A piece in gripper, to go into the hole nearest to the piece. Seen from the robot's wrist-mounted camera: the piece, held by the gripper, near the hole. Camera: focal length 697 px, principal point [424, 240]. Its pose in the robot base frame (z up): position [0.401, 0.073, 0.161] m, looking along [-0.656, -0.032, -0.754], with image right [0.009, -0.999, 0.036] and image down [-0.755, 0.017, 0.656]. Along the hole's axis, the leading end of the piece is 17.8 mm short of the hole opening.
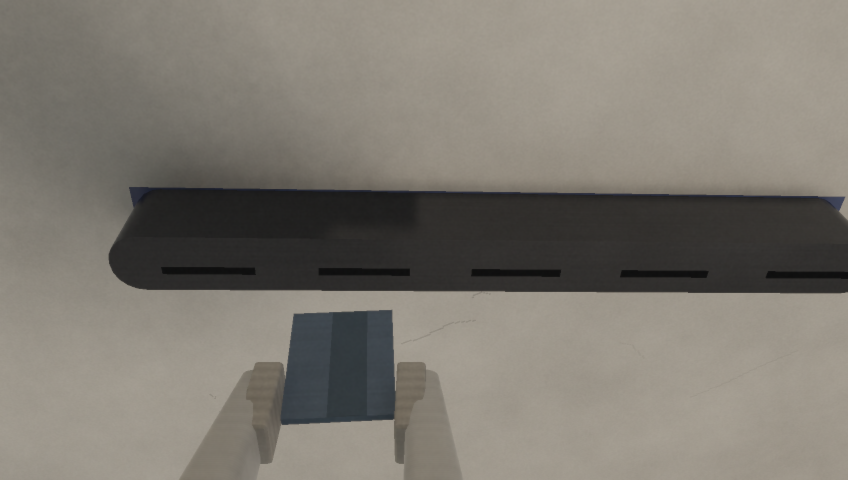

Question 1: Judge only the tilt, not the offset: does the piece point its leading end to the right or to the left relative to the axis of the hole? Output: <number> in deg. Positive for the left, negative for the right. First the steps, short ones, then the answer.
Leading end at [343, 314]
30 mm back along its center line: [339, 412]
If it were straight, that would be at [335, 407]
The difference has a component of 3.8 px to the right
At about 4.78 px/mm, that's 3.8 / 4.78 = 0.8 mm
Its back end leans asin(0.8 / 30) = 2° that way, so its leading end points to the left
Final answer: 2

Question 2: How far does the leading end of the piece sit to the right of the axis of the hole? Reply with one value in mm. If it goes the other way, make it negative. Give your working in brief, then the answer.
Leading end at [343, 314], hole at [364, 271]
Gap along the axis ≈ 17.8 mm
Pushed straight in, it lands at [347, 270]
Its miss has a component of 17.3 px to the left
Scale that way ≈ 3.77 px/mm
Offset = 17.3 / 3.77 = 4.6 mm
Final answer: -4.6

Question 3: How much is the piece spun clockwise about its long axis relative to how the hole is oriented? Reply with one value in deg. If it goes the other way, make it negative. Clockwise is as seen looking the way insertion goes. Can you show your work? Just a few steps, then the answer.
Across its leading end, its midline runs from [294, 316] to [392, 312]
Matched to the hole, that would run from [293, 314] to [392, 313]
So it's rolled about 2° anticlockwise
Final answer: -2

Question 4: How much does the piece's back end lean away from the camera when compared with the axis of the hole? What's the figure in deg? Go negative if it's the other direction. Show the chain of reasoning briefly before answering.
If it were straight, the piece would be seen about 41° from end-on
It's seen about 43° from end-on
Its back end leans 43 - 41 = 2° further from the camera, so its leading end points nearer to the camera
Final answer: 2

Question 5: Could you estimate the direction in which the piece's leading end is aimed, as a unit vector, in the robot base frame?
[-0.07, 0.03, -1.00]

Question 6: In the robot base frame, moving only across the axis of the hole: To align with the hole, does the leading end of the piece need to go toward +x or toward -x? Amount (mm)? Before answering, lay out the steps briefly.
Move to the right ≈ 4.6 mm, along [-0.10, -0.99, 0.01]
Move further from the camera ≈ 0.1 mm, along [-0.99, 0.10, 0.12]
x: 4.6 × -0.1 + 0.1 × -0.99 = -0.6 mm
Final answer: -x, 0.6 mm

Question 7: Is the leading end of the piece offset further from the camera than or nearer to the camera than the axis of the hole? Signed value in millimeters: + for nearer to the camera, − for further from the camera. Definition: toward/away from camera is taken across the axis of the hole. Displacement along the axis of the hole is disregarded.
0.1

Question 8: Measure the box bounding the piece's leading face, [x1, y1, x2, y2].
[293, 309, 392, 319]

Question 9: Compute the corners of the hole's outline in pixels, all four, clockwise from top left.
[318, 267], [410, 268], [409, 275], [318, 275]

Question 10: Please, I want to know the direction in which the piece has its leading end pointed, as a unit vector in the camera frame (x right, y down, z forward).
[-0.06, -0.60, 0.80]

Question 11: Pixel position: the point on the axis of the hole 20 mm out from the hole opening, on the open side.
[361, 321]

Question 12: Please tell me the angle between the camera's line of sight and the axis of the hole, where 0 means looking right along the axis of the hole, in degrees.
37°
